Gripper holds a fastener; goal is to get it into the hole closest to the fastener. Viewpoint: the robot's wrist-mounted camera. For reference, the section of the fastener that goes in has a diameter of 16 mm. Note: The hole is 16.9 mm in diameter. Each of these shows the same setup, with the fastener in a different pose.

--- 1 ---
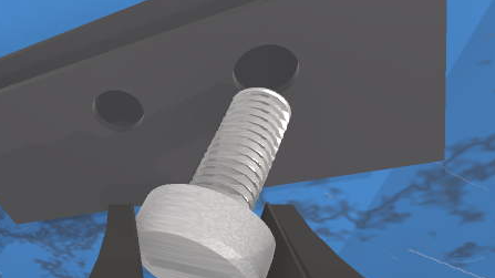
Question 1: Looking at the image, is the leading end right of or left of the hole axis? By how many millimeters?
left, 1.4 mm
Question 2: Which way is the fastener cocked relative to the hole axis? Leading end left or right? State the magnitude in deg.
right, 18°
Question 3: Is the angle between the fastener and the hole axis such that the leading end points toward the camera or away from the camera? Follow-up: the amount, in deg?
toward, 5°
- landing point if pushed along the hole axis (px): (260, 87)

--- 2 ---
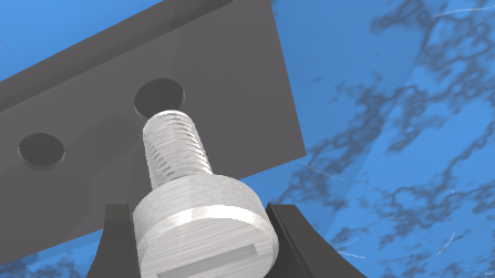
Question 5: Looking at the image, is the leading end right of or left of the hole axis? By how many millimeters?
0.0 mm
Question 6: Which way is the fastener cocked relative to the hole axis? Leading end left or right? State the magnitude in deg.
0°
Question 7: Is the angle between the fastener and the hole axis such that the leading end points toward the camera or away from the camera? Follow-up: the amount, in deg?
0°
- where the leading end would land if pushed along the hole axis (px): (159, 101)
